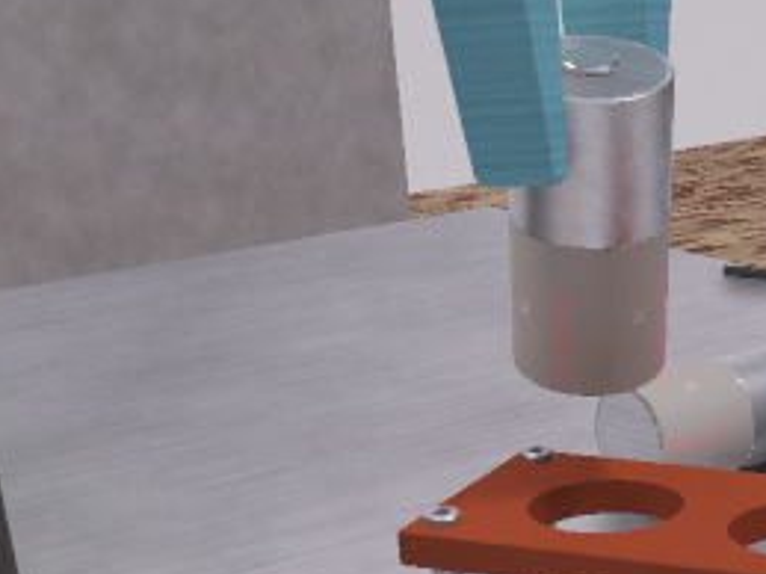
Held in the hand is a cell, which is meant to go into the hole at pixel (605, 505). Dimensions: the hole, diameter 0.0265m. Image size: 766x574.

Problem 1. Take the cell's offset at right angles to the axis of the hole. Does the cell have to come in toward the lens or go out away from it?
in

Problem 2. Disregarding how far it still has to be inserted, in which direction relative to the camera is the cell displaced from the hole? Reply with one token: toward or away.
away

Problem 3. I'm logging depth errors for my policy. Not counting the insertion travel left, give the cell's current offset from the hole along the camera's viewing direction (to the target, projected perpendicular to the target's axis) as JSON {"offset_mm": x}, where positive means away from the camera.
{"offset_mm": 17.4}

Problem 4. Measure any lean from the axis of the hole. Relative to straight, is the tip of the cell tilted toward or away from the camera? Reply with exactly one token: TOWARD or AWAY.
AWAY

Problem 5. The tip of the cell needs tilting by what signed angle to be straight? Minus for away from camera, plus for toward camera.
+14°

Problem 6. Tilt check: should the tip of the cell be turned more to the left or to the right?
right

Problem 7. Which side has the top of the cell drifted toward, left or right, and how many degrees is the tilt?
Right, 3°

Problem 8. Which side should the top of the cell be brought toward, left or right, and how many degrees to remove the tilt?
Left, 3°

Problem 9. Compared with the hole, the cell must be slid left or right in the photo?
Right

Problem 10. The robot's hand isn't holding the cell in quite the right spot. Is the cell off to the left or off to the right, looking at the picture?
It's off to the left.
